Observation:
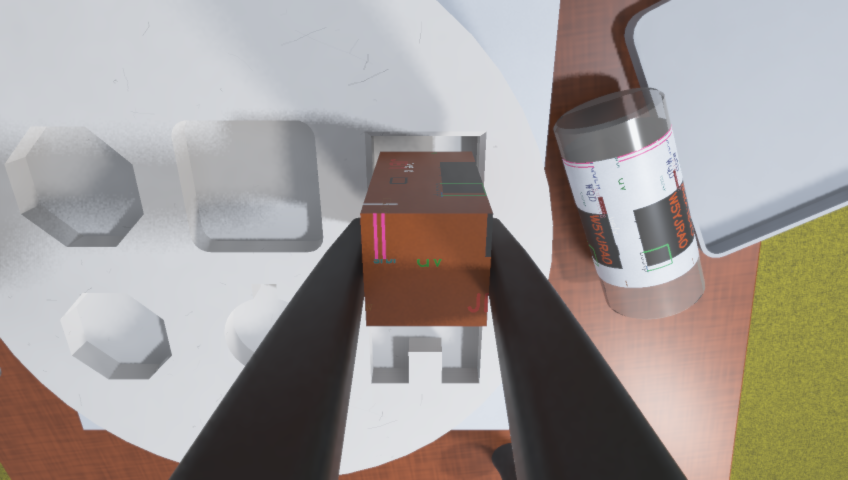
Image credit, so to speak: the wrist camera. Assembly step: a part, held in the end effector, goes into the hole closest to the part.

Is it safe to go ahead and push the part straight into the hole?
Yes. It's lined up and straight, so guide it straight in.
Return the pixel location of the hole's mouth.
[425, 189]
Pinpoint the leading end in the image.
[425, 194]
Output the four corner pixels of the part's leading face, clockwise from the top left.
[380, 151], [471, 151], [468, 235], [383, 235]
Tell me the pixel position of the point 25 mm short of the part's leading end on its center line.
[426, 220]
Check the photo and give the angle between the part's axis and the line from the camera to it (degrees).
18
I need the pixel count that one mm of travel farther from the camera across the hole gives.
2.6
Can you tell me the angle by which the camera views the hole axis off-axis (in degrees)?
18
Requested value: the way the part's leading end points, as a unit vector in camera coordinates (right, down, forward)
[0.00, -0.40, 0.92]
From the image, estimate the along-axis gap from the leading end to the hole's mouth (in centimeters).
0.71
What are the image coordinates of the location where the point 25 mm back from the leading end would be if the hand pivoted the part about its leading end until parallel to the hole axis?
[426, 220]
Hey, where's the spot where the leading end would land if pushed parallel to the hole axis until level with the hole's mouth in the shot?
[425, 188]
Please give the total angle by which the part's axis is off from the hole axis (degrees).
0
